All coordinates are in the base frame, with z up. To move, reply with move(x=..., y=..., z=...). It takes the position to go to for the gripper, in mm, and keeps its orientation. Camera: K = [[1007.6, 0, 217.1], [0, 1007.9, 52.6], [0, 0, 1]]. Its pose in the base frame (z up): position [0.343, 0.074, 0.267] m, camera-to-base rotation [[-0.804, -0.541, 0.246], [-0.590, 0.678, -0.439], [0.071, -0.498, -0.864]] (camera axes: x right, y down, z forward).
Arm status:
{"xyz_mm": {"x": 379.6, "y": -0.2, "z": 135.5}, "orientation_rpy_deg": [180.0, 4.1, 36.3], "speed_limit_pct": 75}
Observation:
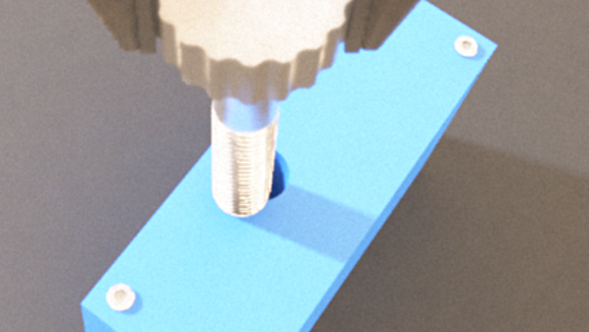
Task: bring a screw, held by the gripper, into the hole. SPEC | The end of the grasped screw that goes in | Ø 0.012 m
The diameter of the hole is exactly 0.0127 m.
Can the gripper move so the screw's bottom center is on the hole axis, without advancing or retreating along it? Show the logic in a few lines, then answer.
Now at {"x": 379.6, "y": -0.2, "z": 135.5}
Move by {"x": -0.6, "y": -6.0, "z": 0.0}
x: 379.6 - 0.6 = 379.0
y: -0.2 - 6.0 = -6.2
z: 135.5 + 0.0 = 135.5
Final answer: move(x=379.0, y=-6.2, z=135.5)

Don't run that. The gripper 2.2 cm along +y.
move(x=379.6, y=21.8, z=135.5)
